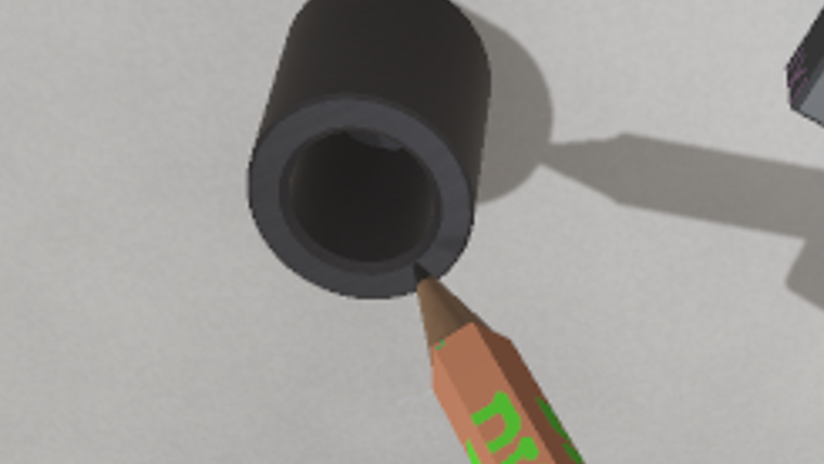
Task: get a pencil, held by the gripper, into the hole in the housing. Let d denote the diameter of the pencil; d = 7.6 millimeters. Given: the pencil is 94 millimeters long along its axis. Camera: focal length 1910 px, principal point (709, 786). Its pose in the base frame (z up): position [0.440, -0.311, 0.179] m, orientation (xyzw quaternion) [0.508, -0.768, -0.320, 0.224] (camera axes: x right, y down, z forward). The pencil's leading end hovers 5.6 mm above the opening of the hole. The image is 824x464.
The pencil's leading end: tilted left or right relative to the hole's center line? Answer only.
left

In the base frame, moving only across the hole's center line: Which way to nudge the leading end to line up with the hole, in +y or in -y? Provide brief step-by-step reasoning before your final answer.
Move right ≈ -5.7 mm, along [-0.63, -0.78, 0.00]
Move away from the camera ≈ -1.5 mm, along [-0.78, 0.63, 0.00]
y: -5.7 × -0.78 + -1.5 × 0.63 = 3.5 mm
Answer: +y

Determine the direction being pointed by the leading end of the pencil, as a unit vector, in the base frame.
[0.10, 0.33, -0.94]

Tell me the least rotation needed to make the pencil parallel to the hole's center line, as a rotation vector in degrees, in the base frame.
[-19, 6, 0]

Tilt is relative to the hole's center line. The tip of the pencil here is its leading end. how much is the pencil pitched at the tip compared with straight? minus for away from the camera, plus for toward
-8°

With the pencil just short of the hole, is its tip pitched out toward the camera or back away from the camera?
Back away from the camera

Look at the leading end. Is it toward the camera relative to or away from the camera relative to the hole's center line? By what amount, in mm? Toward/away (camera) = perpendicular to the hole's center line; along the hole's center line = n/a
away, 1.5 mm

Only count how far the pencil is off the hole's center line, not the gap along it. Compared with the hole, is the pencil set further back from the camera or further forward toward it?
Further back

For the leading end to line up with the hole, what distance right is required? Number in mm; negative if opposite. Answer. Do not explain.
-5.7

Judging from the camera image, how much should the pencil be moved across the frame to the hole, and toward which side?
5.7 mm toward the left

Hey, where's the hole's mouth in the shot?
(360, 203)

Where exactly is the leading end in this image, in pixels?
(416, 266)

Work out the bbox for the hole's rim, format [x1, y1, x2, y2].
[288, 135, 432, 266]

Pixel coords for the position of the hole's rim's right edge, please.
(432, 220)

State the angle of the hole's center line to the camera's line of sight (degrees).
30°

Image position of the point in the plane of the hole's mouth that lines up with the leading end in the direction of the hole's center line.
(422, 233)

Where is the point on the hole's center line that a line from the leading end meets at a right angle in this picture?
(353, 236)

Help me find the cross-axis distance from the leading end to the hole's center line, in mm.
5.9 mm
